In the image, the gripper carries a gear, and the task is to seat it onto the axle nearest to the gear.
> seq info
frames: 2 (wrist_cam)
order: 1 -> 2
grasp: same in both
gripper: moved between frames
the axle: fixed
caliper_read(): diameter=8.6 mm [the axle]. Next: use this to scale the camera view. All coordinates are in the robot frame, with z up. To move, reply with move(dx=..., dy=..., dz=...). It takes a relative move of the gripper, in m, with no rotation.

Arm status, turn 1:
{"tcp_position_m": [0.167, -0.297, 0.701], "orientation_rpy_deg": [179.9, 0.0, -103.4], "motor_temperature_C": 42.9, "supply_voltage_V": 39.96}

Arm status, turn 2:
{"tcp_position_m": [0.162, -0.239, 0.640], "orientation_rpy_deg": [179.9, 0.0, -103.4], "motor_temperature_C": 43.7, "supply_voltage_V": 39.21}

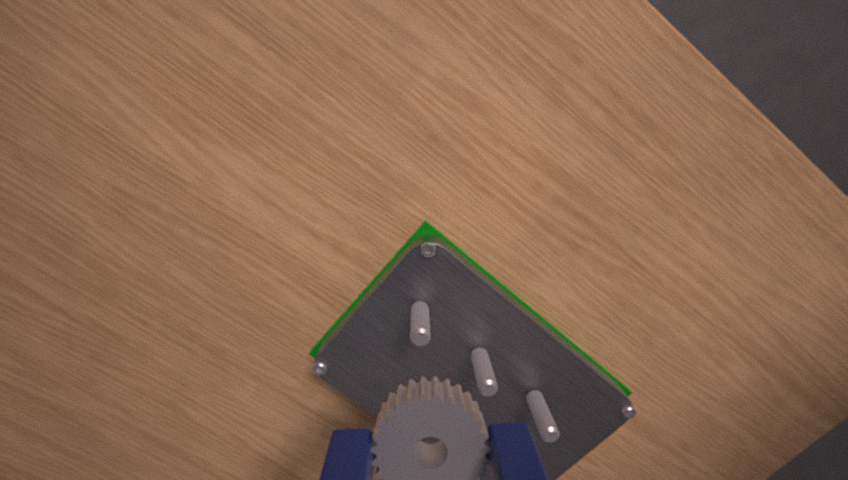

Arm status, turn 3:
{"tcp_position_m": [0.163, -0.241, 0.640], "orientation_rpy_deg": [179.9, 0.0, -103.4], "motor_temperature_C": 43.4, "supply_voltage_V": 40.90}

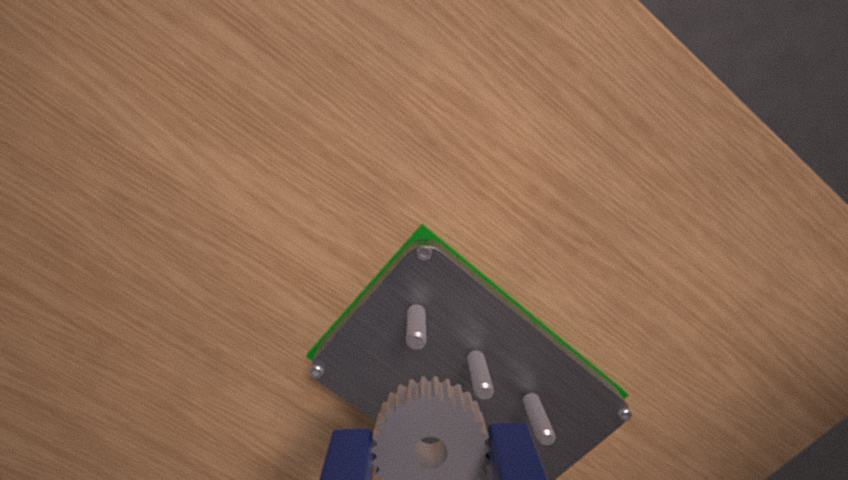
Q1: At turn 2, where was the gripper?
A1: [0.162, -0.239, 0.640]

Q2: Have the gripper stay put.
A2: move(dx=0.000, dy=0.000, dz=0.000)

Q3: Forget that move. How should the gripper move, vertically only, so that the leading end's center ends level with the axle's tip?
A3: move(dx=0.000, dy=0.000, dz=-0.045)
